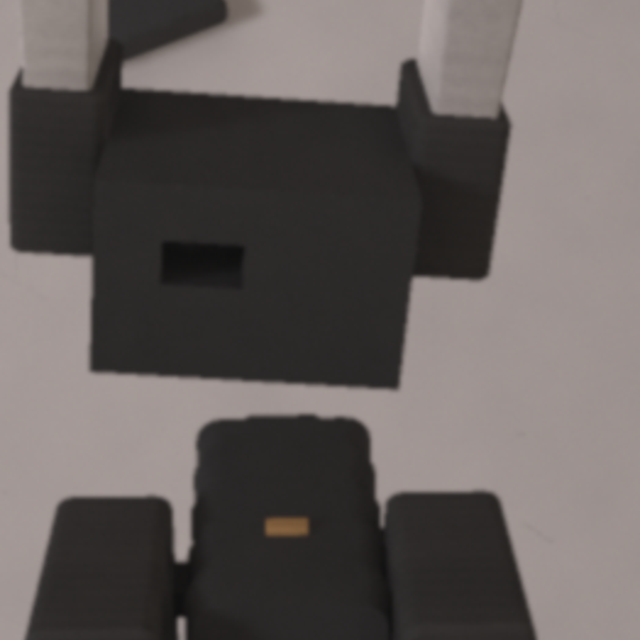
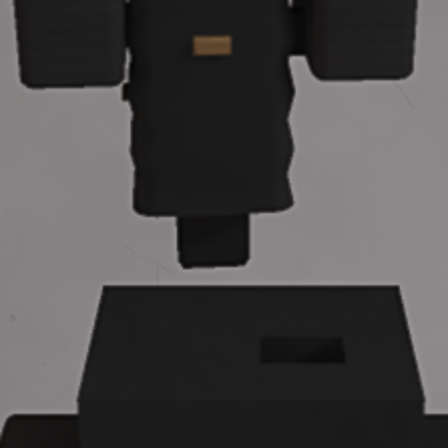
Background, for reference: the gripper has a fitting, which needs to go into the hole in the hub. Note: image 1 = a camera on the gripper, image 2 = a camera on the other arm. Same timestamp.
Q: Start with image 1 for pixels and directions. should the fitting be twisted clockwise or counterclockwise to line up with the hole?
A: clockwise
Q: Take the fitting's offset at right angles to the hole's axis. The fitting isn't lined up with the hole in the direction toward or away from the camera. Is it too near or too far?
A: Too far
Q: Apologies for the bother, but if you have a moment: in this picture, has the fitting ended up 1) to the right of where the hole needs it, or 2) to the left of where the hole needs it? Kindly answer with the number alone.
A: 1
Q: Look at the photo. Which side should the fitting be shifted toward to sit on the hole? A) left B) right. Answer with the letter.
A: A
